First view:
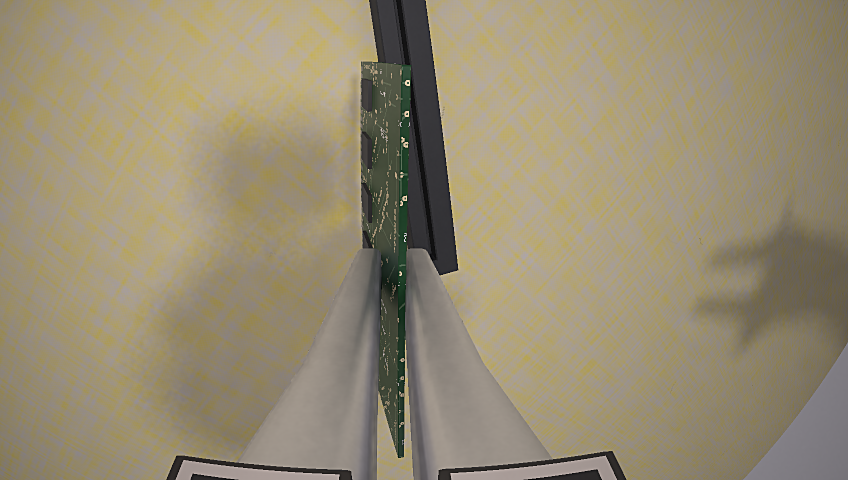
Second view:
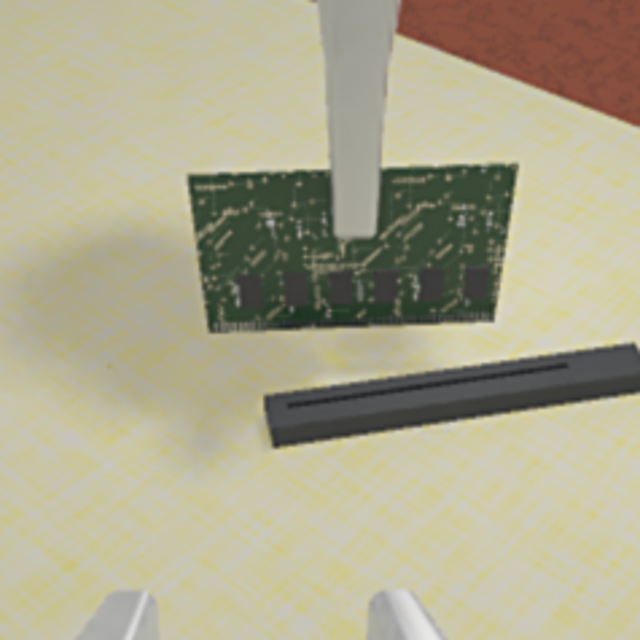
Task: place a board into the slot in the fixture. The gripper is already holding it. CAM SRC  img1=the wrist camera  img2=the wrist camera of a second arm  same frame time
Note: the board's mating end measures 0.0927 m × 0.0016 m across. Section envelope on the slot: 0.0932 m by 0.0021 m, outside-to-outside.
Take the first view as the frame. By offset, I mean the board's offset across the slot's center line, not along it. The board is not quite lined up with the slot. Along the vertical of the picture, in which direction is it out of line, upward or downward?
Downward
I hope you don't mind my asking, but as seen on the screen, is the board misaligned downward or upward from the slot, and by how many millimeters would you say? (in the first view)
Downward, 23.8 mm
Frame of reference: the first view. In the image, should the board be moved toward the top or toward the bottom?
Top
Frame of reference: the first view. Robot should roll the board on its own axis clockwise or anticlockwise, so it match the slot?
anticlockwise
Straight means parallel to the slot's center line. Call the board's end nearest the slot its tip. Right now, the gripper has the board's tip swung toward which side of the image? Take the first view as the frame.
Right
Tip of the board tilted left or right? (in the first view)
Right
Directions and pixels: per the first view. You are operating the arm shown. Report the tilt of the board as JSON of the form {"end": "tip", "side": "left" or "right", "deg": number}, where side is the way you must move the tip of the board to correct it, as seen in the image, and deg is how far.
{"end": "tip", "side": "left", "deg": 2.7}
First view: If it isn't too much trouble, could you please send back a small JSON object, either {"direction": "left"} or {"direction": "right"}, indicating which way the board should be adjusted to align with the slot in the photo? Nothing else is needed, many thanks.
{"direction": "right"}
